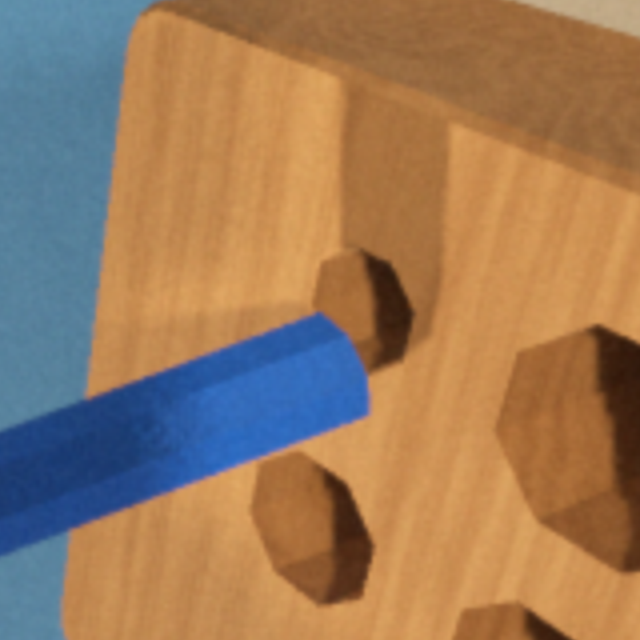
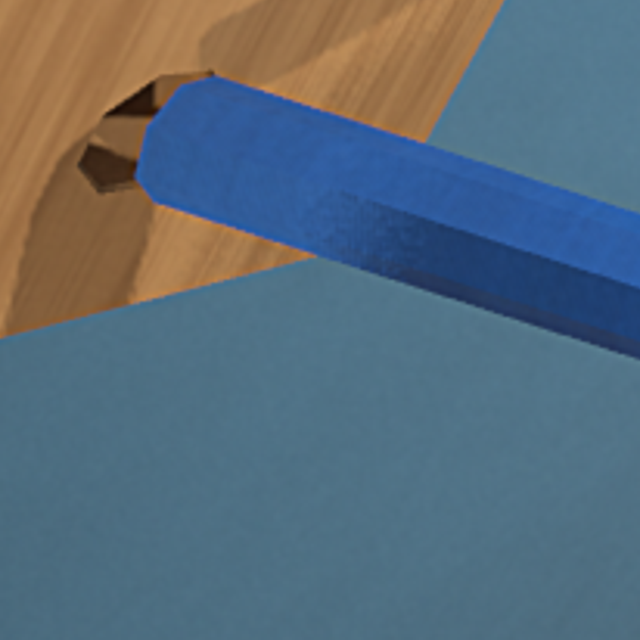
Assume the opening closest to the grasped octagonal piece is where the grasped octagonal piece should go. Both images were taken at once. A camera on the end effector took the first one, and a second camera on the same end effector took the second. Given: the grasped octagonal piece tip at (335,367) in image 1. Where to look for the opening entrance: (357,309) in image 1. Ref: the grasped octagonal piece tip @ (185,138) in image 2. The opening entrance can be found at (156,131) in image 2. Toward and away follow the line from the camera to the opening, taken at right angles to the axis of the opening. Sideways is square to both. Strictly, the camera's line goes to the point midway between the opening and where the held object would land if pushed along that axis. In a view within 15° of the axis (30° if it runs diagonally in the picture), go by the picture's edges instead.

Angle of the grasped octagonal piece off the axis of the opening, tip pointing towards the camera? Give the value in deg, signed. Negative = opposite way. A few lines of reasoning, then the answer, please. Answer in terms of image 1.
If it were straight, the grasped octagonal piece would be seen about 47° from end-on
It's seen about 65° from end-on
Its back end leans 65 - 47 = 18° farther from the camera, so its tip points closer to the camera
Answer: 18
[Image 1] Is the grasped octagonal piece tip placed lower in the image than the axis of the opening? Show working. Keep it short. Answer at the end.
Tip at (335,367), opening at (357,309)
Gap along the axis ≈ 4.9 mm
Pushed straight in, it lands at (375,354)
Its miss has a component of 48.3 px down in the image
Scale that way ≈ 11.37 px/mm
Offset = 48.3 / 11.37 = 4.2 mm
Answer: Yes
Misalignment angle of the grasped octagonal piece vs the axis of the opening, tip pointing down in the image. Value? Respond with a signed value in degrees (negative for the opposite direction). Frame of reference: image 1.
-3
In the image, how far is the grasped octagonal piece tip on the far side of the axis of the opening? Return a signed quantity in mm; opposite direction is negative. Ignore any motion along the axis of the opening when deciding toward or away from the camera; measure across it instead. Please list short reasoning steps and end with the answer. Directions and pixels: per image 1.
Image 1: tip at (335,367), opening at (357,309)
Image 2: tip at (185,138), opening at (156,131)
Let g be the gap along the axis, d the offset away from image 1's camera, and s the offset downward in image 1
s ≈ 4.2 mm
In image 1 it looks 3.3 mm out along the axis: 0.71 g + 0.7 d - 0.02 s = 3.3
In image 2 it looks -0.9 mm across the axis (down is positive): -0.97 d - 0.24 s = -0.9
Solving: g = 4.9 mm, d = -0.1 mm
Answer: -0.1
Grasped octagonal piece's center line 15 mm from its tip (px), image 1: (179,426)
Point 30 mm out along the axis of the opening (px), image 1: (86,391)
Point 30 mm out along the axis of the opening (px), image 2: (432,352)
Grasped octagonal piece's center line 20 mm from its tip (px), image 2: (432,218)
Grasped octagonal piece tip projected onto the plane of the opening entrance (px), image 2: (141,103)
